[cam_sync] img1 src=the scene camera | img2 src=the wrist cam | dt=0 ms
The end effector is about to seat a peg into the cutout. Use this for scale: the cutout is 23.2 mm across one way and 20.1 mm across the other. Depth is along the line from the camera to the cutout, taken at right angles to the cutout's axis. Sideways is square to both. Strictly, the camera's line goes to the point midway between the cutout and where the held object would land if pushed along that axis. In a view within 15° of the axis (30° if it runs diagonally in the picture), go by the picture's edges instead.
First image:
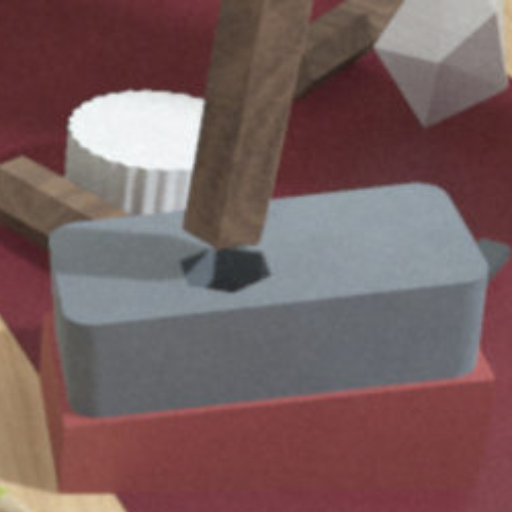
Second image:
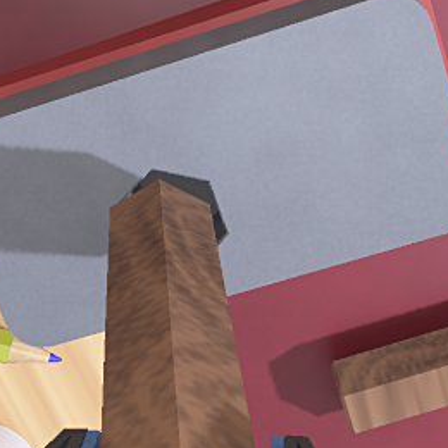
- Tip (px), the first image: (223, 227)
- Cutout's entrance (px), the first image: (224, 267)
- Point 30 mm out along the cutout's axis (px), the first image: (225, 157)
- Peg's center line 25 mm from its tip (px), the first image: (240, 138)
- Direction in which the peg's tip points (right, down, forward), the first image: [-0.04, 0.70, 0.71]
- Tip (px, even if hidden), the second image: (160, 230)
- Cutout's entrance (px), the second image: (170, 221)
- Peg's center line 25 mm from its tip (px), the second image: (164, 287)
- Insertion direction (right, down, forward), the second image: [0.04, -0.33, 0.94]
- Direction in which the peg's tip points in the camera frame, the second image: [-0.13, -0.37, 0.92]
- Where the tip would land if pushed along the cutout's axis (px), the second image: (167, 212)
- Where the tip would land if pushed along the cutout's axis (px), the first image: (223, 263)
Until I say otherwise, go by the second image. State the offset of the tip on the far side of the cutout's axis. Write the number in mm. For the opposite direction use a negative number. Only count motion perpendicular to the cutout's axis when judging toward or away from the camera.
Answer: -1.6
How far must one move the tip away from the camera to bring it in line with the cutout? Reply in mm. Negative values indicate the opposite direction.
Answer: +1.6
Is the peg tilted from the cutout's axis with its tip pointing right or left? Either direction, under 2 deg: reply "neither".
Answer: Left
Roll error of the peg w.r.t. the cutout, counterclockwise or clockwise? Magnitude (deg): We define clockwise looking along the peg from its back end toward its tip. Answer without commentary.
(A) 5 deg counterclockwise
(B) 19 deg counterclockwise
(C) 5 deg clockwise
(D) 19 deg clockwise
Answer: D
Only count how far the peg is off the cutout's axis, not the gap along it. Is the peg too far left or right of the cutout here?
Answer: left
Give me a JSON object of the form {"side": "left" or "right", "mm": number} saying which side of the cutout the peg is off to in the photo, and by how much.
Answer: {"side": "left", "mm": 1.3}
